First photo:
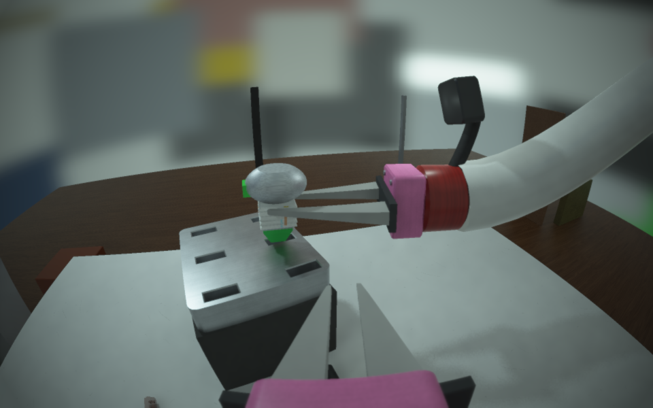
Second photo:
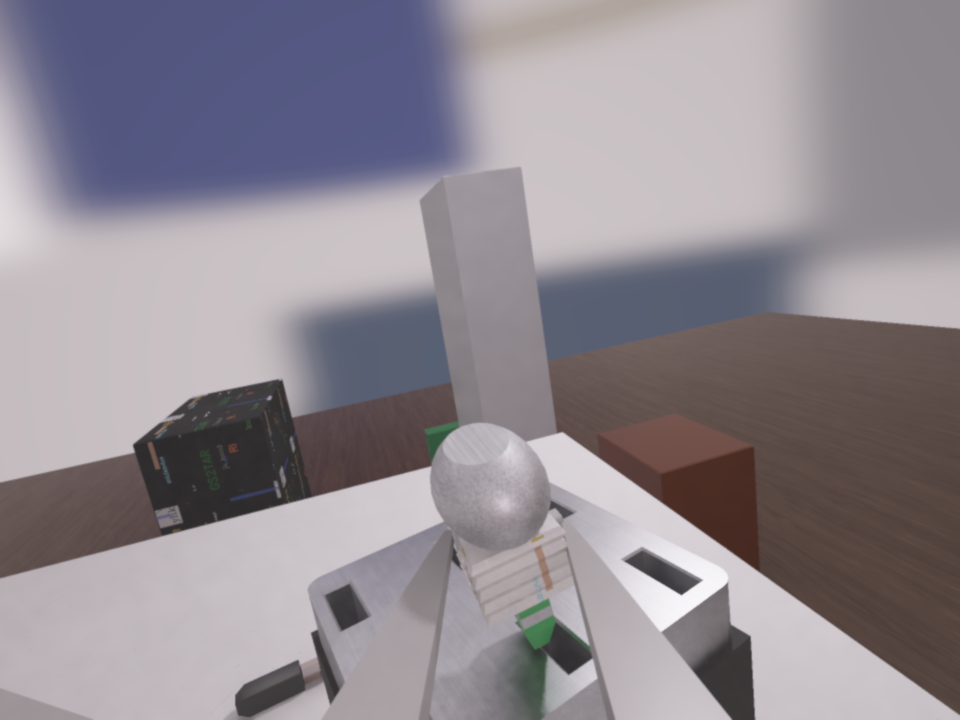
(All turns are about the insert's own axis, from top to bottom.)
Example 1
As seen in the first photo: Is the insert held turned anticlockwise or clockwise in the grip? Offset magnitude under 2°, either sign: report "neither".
anticlockwise
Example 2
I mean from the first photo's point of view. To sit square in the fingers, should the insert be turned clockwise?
yes
